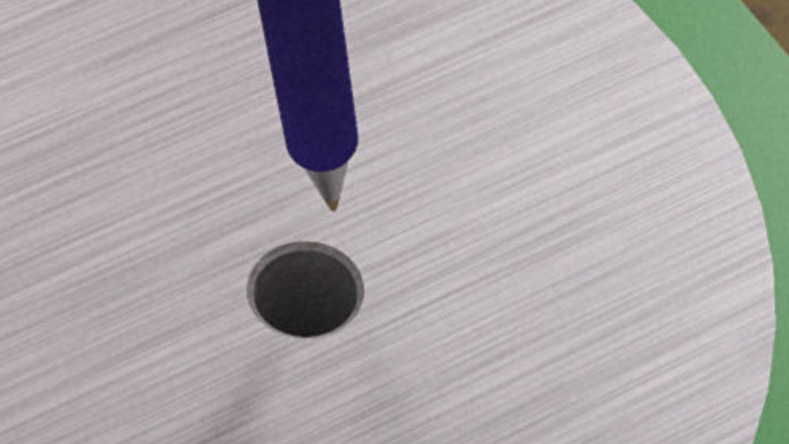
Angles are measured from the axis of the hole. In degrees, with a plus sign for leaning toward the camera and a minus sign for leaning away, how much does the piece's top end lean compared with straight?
+10°
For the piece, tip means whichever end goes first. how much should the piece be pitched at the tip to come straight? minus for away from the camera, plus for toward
+10°
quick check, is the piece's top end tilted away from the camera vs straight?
no
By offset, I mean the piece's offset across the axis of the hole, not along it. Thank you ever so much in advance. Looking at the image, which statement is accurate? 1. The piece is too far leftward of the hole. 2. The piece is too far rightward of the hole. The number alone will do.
2
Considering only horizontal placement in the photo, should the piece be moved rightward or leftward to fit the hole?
It should be moved leftward.
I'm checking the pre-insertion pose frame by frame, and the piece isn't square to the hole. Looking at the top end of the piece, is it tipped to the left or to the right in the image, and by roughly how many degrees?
To the left, about 5°
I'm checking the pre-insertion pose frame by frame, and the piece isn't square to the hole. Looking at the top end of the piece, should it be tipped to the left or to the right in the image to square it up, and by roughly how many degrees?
To the right, about 5°
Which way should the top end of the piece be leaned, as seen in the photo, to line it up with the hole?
Right
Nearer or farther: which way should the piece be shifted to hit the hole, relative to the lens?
Nearer
